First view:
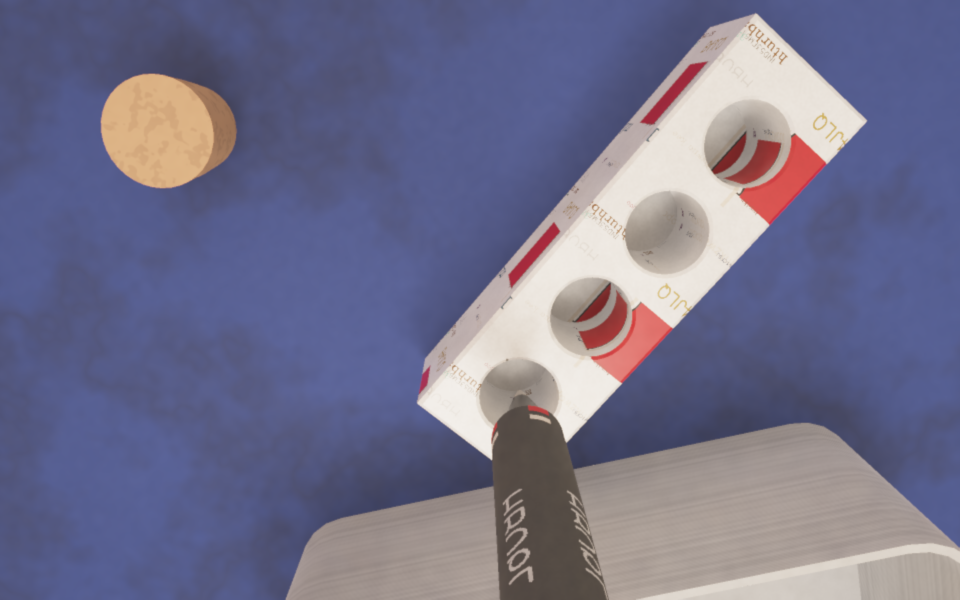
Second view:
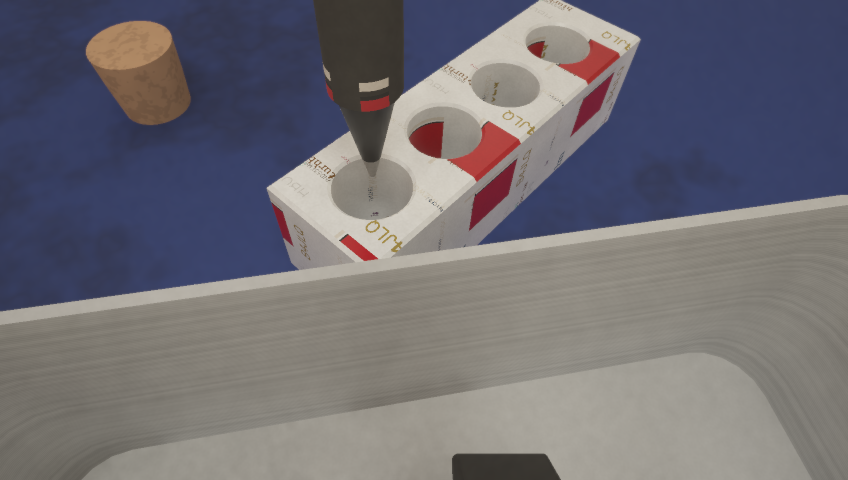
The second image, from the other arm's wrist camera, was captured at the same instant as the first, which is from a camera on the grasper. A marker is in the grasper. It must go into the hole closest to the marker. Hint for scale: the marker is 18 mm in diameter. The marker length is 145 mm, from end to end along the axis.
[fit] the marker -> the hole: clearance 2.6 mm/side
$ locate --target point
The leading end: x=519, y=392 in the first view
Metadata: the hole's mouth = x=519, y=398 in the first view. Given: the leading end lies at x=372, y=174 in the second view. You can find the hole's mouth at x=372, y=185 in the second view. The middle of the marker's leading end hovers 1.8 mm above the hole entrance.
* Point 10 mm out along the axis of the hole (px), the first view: x=521, y=411
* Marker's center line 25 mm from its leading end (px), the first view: x=525, y=429
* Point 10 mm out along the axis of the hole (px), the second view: x=369, y=160
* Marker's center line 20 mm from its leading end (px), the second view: x=368, y=120
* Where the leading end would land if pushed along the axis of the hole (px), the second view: x=372, y=178
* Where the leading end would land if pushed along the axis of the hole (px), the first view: x=519, y=390
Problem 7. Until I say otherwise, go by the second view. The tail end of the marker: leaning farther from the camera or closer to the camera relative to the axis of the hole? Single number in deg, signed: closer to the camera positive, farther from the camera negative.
0
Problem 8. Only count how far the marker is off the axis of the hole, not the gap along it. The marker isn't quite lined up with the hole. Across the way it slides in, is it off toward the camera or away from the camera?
away
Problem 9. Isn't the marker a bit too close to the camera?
No
